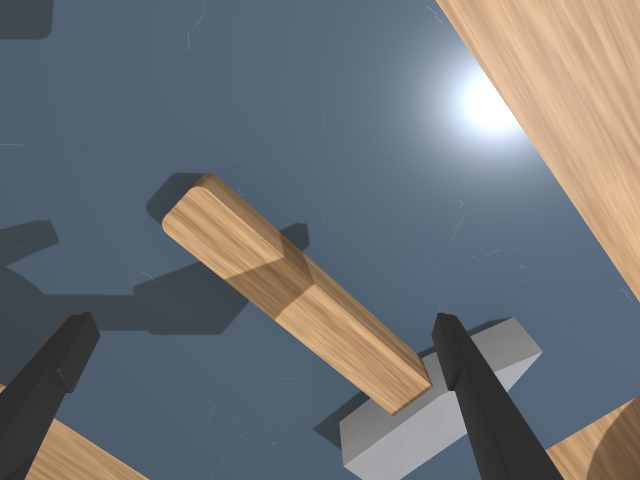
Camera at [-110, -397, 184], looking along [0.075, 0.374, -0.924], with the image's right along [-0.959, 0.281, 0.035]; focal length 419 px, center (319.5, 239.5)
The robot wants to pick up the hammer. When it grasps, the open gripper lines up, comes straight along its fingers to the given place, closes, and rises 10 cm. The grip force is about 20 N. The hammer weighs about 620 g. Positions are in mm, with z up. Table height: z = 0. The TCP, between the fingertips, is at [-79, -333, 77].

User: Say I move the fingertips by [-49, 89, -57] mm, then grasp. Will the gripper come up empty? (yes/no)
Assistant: yes

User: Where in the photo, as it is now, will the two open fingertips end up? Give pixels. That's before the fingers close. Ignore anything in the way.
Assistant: [330, 378] and [530, 377]
